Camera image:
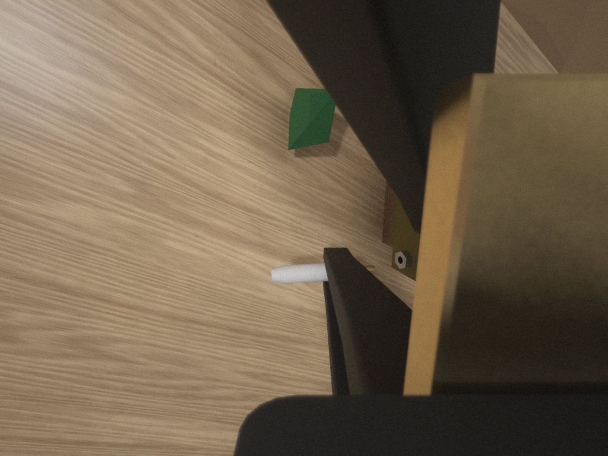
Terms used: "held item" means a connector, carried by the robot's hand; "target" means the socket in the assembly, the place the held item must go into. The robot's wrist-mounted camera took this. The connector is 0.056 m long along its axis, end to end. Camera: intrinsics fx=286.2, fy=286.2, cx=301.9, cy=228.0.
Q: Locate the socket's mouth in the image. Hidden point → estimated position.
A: (400, 260)
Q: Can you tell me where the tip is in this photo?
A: (373, 268)
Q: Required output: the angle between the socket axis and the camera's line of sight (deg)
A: 53
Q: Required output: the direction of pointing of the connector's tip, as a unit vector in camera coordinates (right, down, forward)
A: [0.98, -0.03, 0.20]
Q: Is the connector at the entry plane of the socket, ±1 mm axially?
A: no
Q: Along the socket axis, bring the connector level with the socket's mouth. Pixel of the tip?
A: (399, 265)
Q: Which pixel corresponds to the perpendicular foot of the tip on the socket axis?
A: (374, 263)
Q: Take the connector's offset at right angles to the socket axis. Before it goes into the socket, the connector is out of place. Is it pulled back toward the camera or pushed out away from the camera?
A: Pushed out
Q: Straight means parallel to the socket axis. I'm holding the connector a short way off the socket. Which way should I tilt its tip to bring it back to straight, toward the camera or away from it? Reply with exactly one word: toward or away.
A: away
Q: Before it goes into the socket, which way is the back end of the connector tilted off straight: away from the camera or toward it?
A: The back end is tilted 6° away from the camera.
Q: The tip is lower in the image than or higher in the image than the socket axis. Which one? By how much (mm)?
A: 3 mm lower
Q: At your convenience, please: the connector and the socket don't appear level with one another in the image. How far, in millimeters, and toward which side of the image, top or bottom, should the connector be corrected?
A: Toward the top, 3 mm
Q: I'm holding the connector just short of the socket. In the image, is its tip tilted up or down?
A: Down
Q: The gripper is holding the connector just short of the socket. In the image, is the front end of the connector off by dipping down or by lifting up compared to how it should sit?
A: down
